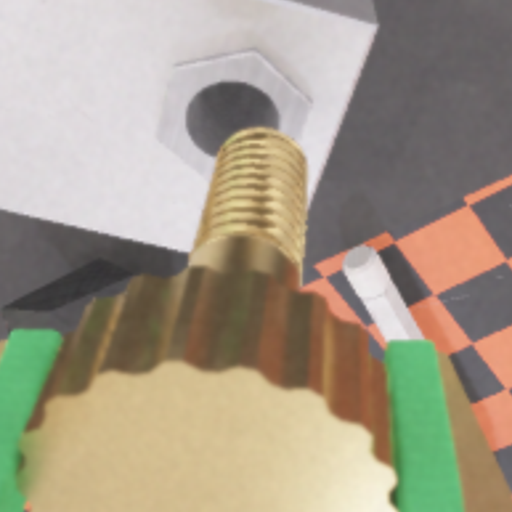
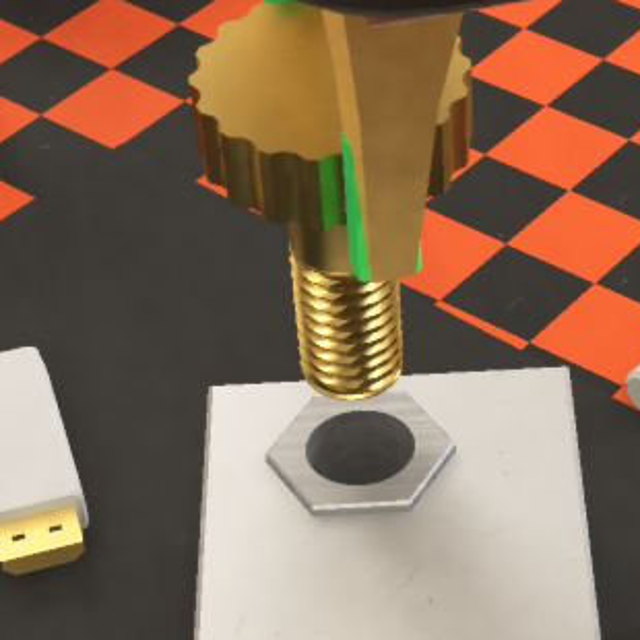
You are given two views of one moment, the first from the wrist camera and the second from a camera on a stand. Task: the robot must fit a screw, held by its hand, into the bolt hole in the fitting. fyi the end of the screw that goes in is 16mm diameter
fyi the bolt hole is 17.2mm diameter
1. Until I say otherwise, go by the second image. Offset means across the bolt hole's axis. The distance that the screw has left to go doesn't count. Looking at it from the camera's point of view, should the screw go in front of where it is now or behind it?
front
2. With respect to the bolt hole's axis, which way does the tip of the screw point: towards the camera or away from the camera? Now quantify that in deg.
2.9° away
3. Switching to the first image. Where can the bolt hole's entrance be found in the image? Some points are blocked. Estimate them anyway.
x=232, y=122
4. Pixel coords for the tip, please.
x=263, y=165
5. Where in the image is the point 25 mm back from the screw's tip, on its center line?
x=244, y=273
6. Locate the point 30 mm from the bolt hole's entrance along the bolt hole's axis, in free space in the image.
x=214, y=235
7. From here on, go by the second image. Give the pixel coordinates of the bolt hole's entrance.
x=360, y=447
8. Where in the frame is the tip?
x=352, y=368
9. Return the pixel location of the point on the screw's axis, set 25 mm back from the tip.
x=343, y=245
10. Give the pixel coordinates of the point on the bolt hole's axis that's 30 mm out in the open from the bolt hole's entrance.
x=346, y=298
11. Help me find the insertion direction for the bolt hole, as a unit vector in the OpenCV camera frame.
[0.01, 0.72, 0.69]
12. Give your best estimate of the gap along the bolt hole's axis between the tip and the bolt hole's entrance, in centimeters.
1.10
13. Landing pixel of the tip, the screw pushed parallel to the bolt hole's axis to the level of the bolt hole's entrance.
x=357, y=420
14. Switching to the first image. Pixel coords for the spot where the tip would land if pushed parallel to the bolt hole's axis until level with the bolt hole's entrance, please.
x=266, y=129
